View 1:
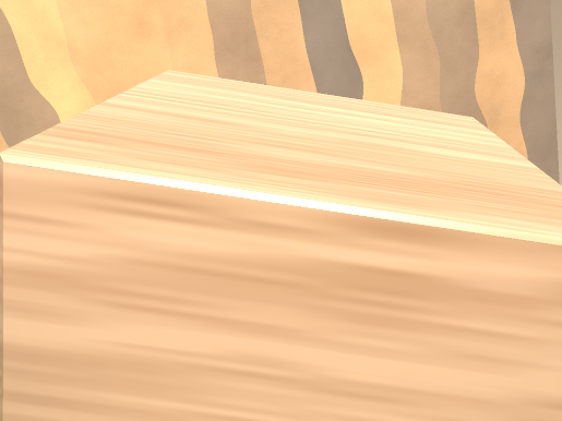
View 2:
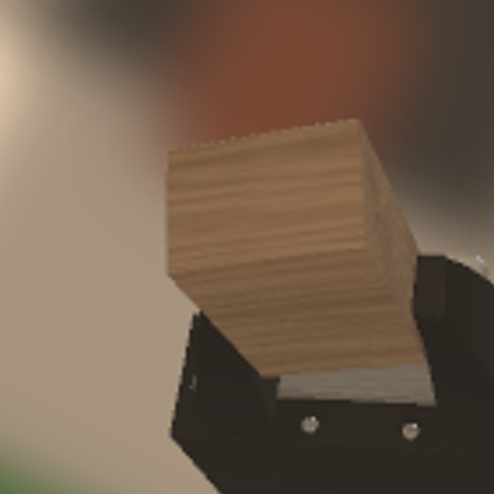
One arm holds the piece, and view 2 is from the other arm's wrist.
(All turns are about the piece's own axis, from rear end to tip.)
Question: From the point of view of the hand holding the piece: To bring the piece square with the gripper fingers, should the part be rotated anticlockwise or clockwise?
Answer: anticlockwise
